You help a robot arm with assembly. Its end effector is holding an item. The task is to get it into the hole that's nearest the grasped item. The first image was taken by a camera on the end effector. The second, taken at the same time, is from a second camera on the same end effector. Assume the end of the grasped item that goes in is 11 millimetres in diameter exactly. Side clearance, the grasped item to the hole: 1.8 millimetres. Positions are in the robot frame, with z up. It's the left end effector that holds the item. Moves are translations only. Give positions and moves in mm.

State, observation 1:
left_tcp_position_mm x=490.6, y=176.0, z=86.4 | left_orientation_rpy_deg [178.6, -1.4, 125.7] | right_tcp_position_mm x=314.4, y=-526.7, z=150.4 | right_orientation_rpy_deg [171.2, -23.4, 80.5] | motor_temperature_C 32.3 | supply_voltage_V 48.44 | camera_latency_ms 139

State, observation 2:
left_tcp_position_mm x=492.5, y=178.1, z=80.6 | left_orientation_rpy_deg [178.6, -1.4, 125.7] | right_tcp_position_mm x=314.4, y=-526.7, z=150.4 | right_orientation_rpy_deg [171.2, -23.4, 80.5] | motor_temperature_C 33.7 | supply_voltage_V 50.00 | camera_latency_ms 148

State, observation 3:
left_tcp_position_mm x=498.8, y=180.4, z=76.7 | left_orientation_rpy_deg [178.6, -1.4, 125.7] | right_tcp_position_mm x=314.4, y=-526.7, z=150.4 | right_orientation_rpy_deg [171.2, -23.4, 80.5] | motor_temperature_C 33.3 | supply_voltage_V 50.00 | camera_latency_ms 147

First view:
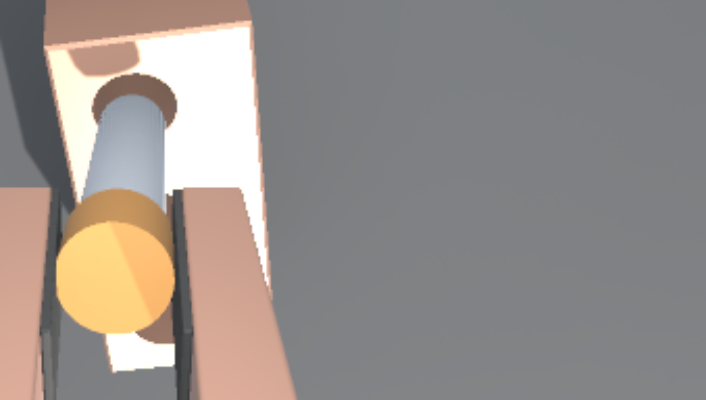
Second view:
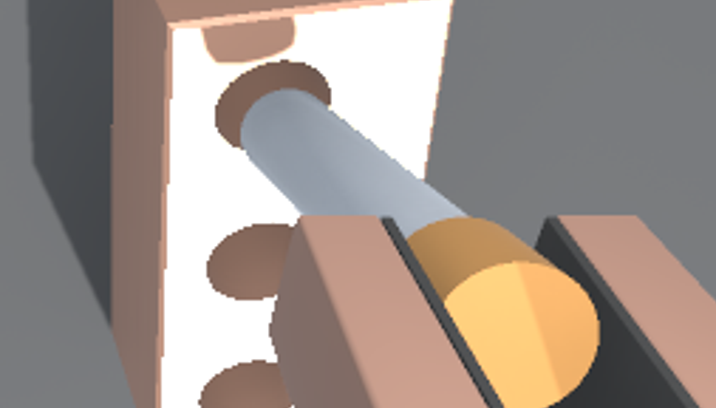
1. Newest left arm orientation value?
[178.6, -1.4, 125.7]

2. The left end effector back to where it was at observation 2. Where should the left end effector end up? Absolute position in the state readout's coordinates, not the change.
x=492.5, y=178.1, z=80.6

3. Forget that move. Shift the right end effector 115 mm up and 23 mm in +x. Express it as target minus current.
x=23.0, y=0.0, z=115.0

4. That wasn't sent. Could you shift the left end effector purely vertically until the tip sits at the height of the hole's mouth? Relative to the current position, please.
x=0.0, y=0.0, z=-5.5
